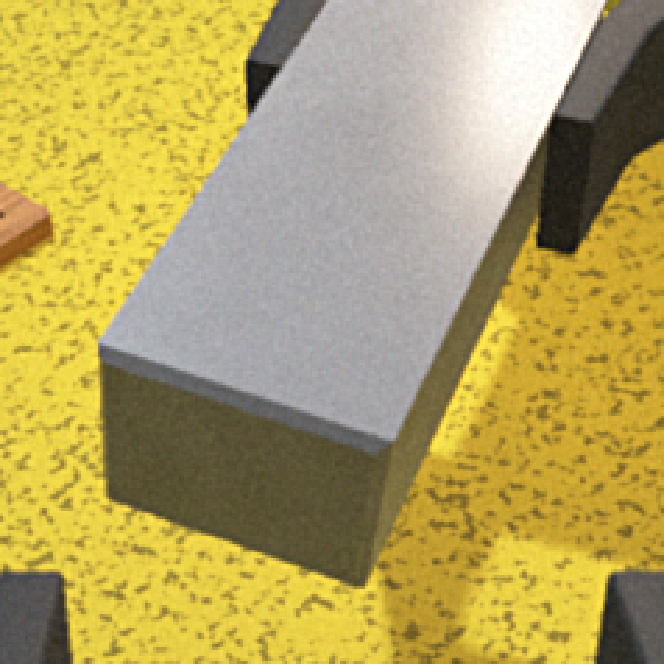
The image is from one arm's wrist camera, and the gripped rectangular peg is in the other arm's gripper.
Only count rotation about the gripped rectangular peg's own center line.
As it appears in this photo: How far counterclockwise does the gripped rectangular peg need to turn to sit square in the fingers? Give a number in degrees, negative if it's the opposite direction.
+7
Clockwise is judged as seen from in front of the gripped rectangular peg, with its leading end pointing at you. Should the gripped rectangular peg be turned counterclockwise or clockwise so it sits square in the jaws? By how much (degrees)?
7 deg counterclockwise
